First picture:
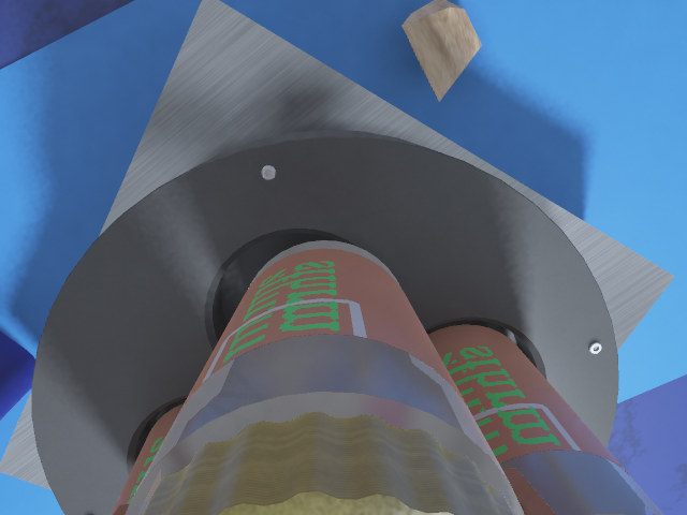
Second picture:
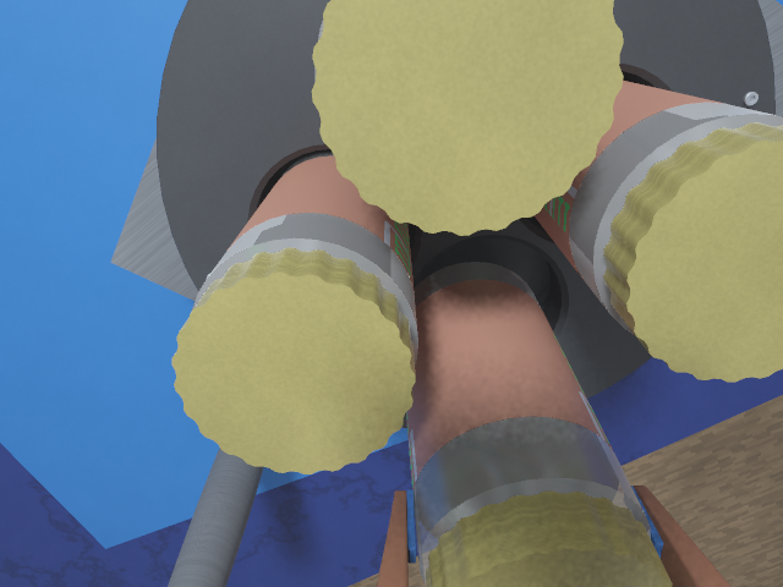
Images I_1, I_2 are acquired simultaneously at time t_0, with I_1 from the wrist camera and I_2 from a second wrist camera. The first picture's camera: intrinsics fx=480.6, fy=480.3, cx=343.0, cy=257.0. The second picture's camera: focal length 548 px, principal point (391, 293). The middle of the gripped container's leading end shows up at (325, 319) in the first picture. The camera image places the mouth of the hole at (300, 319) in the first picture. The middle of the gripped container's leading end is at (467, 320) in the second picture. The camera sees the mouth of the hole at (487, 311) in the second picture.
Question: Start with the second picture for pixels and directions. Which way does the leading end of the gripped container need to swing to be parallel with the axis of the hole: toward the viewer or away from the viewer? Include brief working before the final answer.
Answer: Leading end at (467, 320)
50 mm back along its center line: (495, 420)
If it were straight, that would be at (490, 408)
The difference has a component of 13.8 px away from the viewer
At about 2.89 px/mm, that's 13.8 / 2.89 = 4.8 mm
Its back end leans asin(4.8 / 50) = 6° that way, so its leading end points toward the viewer
Final answer: Away
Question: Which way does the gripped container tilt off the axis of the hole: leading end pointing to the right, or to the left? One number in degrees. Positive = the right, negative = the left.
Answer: 0
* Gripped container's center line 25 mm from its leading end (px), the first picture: (325, 353)
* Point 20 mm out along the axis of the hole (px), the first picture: (299, 350)
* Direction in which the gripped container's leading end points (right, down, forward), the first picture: [-0.04, -0.22, 0.98]
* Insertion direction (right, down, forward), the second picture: [0.00, -0.44, 0.90]
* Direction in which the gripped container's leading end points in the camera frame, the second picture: [-0.04, -0.51, 0.86]
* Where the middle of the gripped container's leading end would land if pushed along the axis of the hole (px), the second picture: (466, 315)
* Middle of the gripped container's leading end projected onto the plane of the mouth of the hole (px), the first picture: (324, 313)
